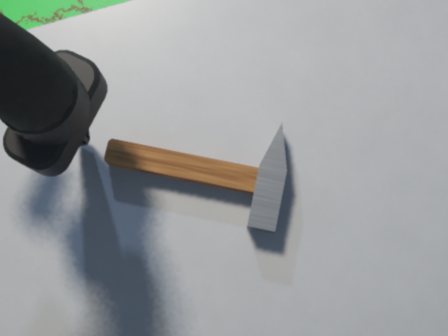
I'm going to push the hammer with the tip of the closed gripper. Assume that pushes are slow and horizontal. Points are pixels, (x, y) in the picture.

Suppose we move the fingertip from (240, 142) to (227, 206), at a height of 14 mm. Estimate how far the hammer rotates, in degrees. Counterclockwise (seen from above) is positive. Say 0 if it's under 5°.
49
